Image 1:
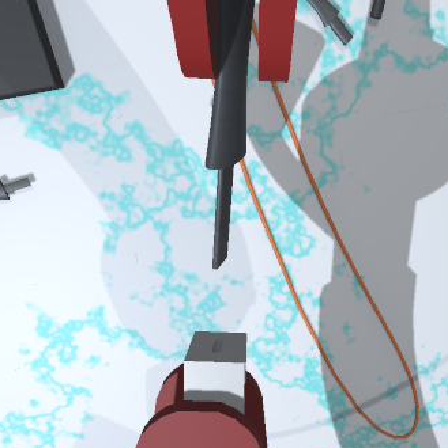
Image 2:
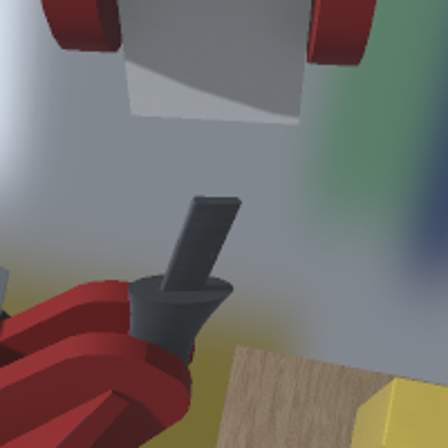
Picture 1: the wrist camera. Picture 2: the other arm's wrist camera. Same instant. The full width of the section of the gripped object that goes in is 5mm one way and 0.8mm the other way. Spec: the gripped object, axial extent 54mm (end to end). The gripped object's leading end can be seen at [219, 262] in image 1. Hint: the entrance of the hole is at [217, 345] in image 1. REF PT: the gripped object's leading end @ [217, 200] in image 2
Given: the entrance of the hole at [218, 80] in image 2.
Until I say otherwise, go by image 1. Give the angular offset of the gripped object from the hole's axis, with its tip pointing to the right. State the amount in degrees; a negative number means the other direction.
-3
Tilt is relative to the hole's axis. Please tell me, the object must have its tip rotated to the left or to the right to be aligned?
To the right.
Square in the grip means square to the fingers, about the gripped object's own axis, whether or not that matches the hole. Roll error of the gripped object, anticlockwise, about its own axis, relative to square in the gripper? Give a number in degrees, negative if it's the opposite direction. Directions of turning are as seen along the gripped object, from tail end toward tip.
-15
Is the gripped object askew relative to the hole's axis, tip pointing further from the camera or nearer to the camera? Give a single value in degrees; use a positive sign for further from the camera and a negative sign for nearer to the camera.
16
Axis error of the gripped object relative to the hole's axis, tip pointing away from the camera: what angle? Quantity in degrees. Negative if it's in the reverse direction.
16
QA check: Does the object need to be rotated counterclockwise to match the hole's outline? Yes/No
Yes
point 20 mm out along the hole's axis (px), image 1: [219, 215]
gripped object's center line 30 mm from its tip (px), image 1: [235, 26]
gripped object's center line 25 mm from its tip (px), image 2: [164, 331]
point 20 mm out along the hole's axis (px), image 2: [218, 249]
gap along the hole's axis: 13.2 mm
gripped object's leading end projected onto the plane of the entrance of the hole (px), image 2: [217, 79]
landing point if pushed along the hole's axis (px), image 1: [218, 346]
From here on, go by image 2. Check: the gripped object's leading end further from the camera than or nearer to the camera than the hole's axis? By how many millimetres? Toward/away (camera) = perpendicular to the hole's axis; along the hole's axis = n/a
further, 0.1 mm
